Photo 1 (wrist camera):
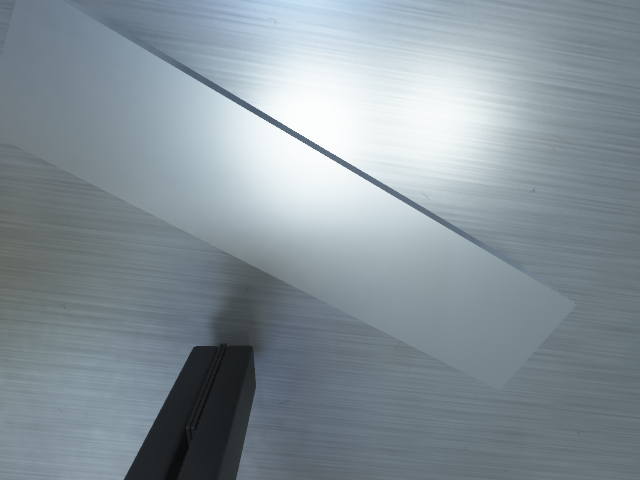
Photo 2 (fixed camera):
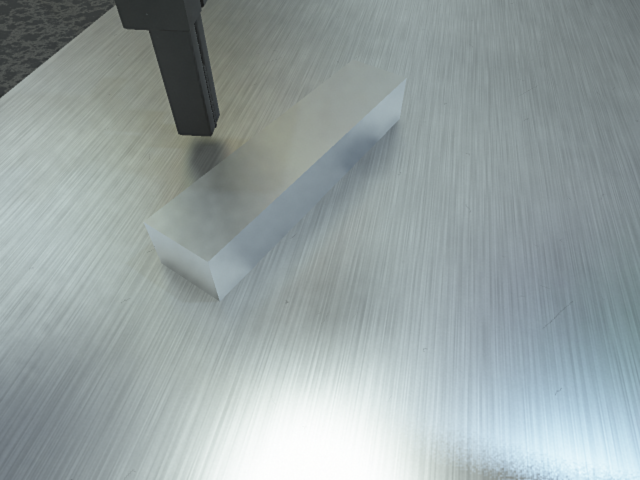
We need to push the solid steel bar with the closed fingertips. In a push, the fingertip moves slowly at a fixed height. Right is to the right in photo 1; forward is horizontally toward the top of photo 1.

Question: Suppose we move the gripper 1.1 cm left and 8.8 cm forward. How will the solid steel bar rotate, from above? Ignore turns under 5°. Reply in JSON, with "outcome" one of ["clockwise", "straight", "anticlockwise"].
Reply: {"outcome": "clockwise"}

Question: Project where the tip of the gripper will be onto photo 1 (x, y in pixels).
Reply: (156, 97)
